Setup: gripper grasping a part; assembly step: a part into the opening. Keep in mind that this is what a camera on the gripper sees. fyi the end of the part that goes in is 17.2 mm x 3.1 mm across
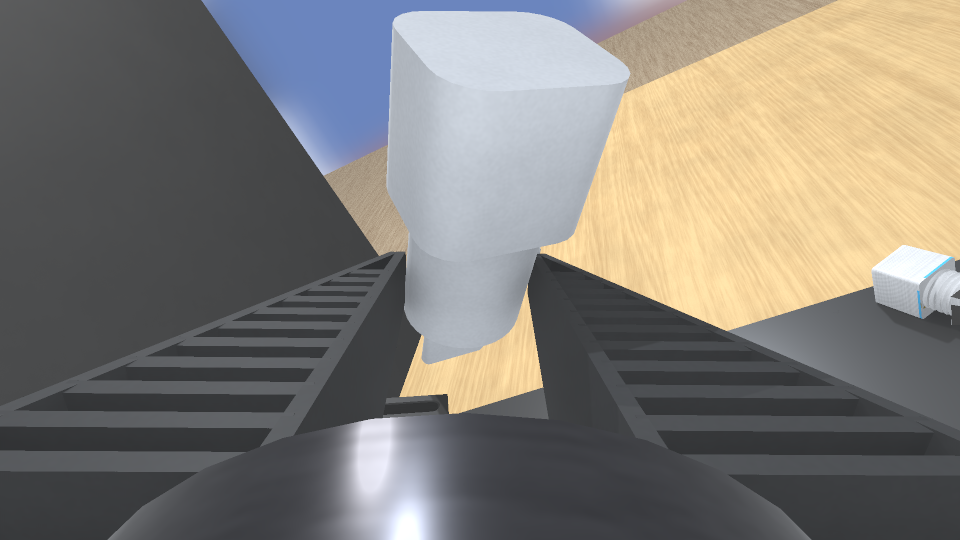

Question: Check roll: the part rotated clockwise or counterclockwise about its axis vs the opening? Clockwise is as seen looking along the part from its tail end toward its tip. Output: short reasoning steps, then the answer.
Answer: Across its tip, its midline runs from (423, 360) to (480, 344)
Matched to the opening, that would run from (421, 351) to (483, 353)
So it's rolled about 21° counterclockwise
Answer: counterclockwise
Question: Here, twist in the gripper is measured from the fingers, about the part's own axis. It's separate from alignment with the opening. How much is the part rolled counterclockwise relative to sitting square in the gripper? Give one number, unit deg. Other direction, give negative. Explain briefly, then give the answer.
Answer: Across its tip, its midline runs from (423, 360) to (480, 344)
Square in the fingers, that would run from (421, 350) to (483, 355)
So it's rolled about 25° counterclockwise
Answer: 25
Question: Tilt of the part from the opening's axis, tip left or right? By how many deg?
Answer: 7° left
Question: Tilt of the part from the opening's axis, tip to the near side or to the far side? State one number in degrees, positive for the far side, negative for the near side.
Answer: 19
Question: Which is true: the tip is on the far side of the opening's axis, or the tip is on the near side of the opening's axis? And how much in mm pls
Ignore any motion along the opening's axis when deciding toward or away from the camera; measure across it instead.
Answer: 13.9 mm to the far side
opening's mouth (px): (401, 407)
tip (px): (452, 352)
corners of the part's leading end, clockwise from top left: (421, 356), (478, 340), (482, 349), (425, 365)
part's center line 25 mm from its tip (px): (465, 285)
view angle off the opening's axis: 50°
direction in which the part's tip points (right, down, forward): [-0.15, 0.72, 0.68]
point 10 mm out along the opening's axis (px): (398, 373)
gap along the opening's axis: 4.8 mm
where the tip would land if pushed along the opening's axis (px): (453, 368)
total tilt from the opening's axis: 20°
